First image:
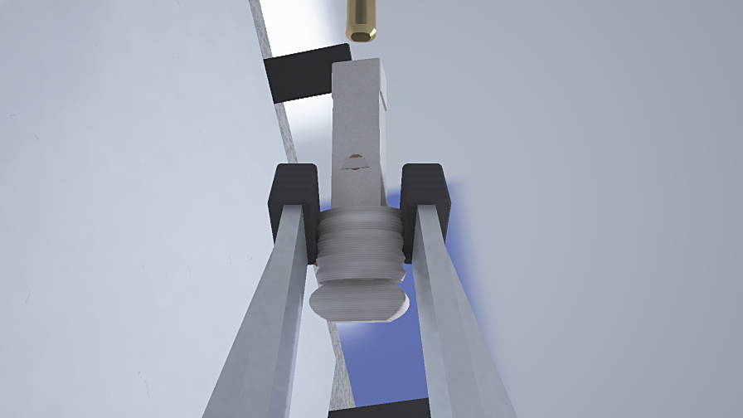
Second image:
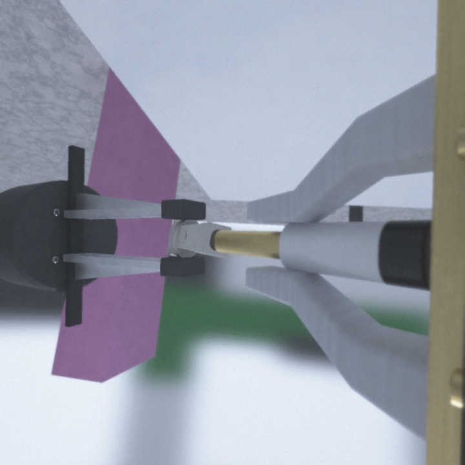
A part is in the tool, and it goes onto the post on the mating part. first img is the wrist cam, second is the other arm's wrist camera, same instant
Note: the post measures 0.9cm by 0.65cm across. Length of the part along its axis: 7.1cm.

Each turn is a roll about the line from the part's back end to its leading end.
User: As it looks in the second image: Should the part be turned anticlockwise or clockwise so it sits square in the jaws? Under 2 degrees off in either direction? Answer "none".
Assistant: Anticlockwise
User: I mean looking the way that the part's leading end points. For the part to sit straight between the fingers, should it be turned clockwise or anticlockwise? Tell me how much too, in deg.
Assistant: 11 degrees clockwise
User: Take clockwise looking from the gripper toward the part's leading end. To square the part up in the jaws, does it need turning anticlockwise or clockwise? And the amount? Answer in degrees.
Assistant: 11 degrees clockwise
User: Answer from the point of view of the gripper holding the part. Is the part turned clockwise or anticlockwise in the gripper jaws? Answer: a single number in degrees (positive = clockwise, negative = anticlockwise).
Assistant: -11
